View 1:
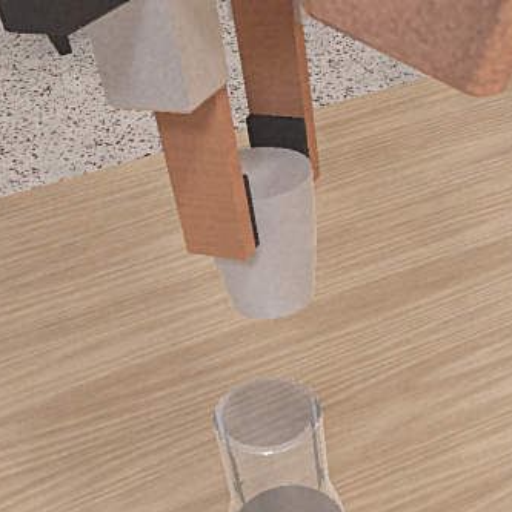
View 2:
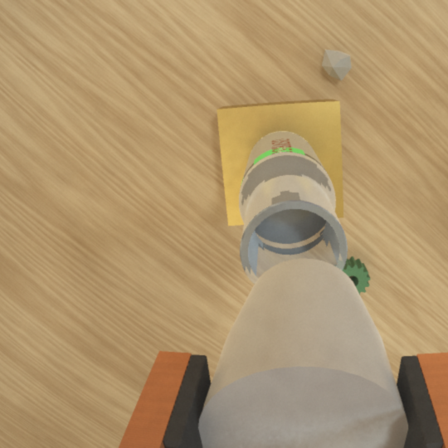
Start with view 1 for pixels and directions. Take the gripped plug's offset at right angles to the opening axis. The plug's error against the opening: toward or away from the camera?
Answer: Toward

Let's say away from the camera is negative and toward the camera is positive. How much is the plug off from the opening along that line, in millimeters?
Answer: +4 mm

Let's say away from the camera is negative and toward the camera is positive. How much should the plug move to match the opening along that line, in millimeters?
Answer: -4 mm

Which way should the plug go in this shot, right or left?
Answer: It should go left.

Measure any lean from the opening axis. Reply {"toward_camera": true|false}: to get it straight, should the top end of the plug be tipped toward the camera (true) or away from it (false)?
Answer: {"toward_camera": true}
